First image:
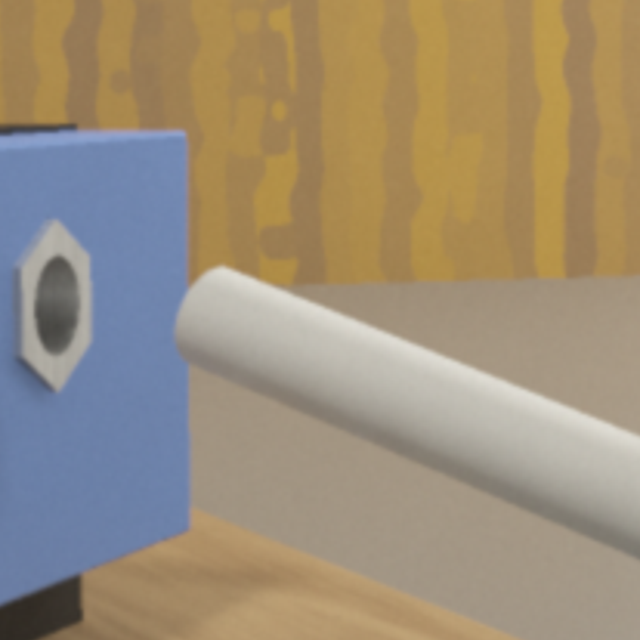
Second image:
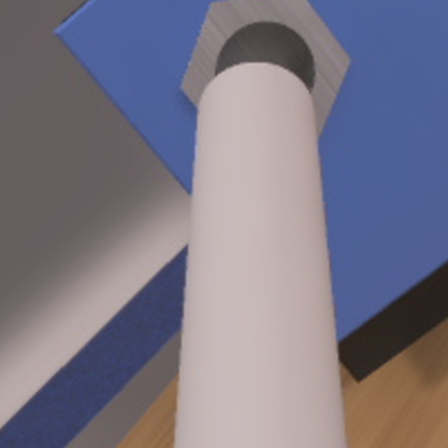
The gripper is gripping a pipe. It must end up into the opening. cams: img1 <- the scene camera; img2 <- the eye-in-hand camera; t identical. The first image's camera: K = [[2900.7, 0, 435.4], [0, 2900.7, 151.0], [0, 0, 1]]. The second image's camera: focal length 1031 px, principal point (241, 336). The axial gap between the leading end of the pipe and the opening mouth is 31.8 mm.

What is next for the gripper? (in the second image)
Swing the pipe's tail end 22° up in the image, pivoting on its leading end. Shift the pipe 2.9 mm right and 3.3 mm up in the image. Then slide it straight in.
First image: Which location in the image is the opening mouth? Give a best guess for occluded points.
(57, 305)
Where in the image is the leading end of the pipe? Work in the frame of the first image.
(209, 316)
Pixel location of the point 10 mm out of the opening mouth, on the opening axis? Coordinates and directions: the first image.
(107, 307)
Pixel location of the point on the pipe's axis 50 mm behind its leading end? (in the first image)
(434, 411)
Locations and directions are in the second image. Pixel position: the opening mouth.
(265, 73)
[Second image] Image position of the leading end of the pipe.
(256, 116)
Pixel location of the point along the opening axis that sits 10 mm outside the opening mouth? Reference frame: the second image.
(268, 79)
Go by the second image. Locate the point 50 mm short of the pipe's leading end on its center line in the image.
(258, 329)
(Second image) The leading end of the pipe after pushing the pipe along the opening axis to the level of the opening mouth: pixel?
(249, 92)
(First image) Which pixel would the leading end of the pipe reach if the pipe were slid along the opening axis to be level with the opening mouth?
(46, 312)
